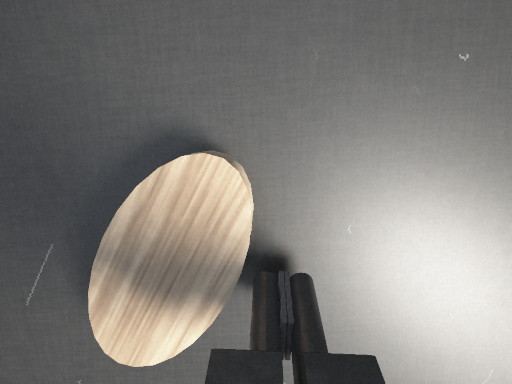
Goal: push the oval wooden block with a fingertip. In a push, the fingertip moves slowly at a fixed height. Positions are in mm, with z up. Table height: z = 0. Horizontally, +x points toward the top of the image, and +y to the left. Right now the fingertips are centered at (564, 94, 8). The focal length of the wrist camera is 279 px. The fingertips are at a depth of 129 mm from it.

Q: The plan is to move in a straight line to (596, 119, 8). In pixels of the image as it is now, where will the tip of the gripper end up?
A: (227, 221)

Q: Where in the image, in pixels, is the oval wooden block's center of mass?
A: (173, 260)

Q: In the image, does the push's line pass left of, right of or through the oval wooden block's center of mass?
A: Right of it

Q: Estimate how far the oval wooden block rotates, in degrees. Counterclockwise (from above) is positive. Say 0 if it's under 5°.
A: 30

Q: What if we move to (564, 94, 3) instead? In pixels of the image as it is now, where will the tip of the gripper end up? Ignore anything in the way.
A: (281, 282)

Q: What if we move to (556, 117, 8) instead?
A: (233, 303)
